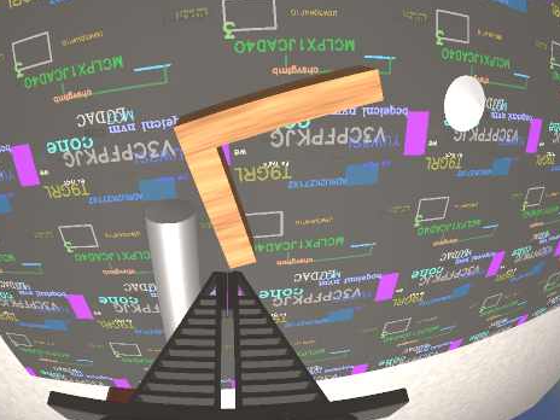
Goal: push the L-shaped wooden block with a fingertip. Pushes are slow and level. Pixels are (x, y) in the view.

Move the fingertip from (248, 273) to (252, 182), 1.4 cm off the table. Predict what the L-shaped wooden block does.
It slides along with almost no turn.
